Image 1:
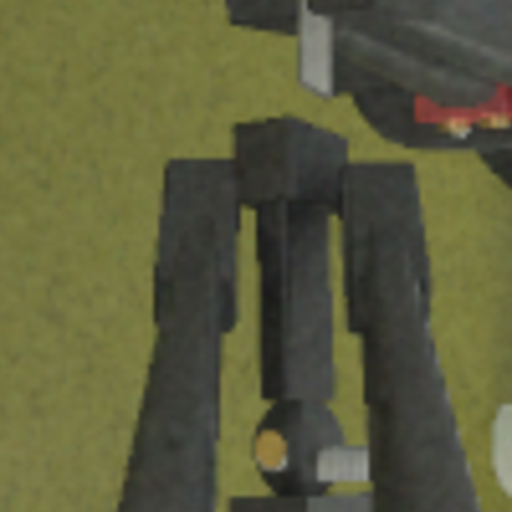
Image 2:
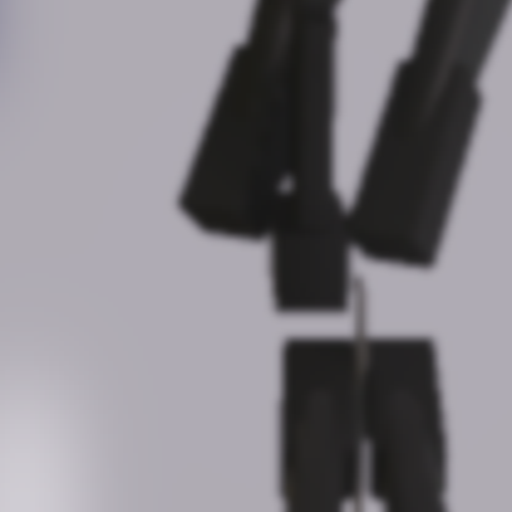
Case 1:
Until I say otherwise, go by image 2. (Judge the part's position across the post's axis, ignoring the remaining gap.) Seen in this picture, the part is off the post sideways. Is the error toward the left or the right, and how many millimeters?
Toward the left, 6.4 mm
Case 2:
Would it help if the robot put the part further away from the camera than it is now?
Yes
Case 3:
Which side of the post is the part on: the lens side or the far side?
the lens side
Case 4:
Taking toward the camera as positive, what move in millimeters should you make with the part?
-7.5 mm
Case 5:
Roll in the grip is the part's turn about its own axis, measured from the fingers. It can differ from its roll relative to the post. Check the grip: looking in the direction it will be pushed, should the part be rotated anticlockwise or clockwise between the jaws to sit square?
It should be rotated clockwise between the jaws.
